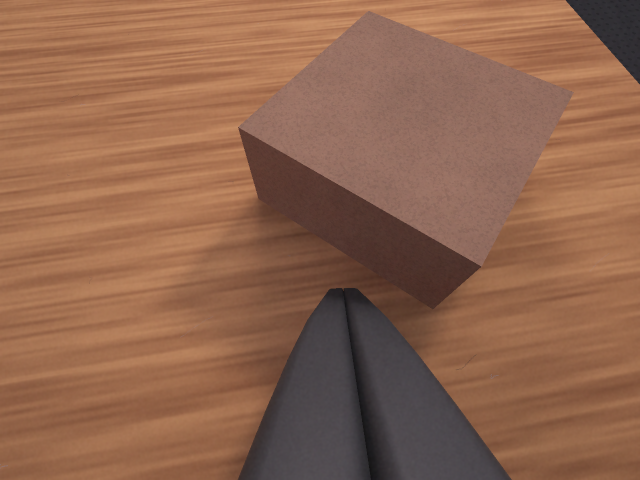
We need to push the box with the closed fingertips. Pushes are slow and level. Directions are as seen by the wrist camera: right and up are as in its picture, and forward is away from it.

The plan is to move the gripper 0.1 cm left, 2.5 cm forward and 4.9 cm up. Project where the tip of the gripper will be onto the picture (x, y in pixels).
(336, 172)

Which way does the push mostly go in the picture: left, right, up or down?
up

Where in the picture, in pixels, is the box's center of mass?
(398, 151)

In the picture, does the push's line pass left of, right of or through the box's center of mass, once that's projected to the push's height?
Left of it

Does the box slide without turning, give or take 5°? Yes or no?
No
